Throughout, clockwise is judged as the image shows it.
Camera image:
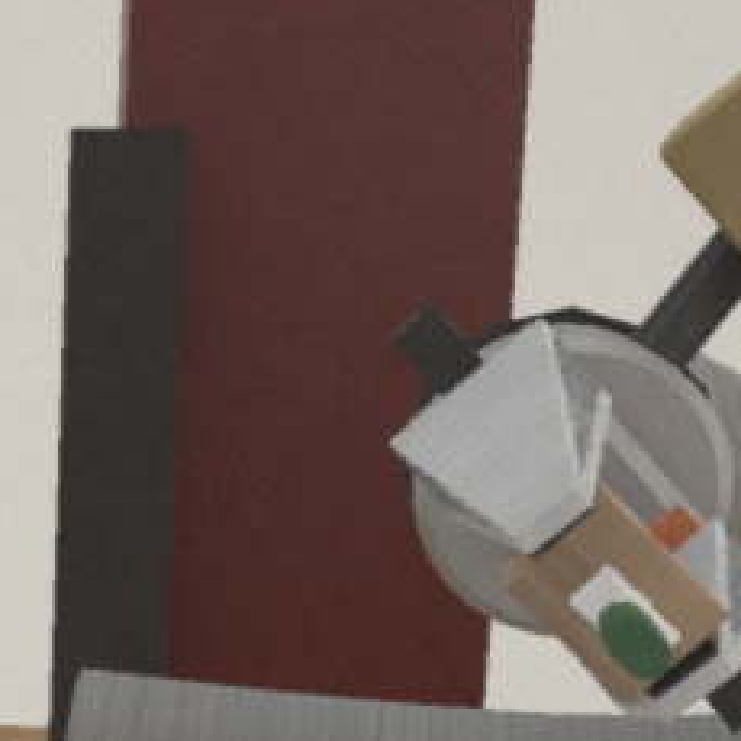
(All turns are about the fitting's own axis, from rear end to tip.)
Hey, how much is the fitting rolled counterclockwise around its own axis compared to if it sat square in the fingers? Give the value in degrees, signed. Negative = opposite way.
+5

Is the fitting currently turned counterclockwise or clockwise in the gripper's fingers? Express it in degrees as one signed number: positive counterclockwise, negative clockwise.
+5
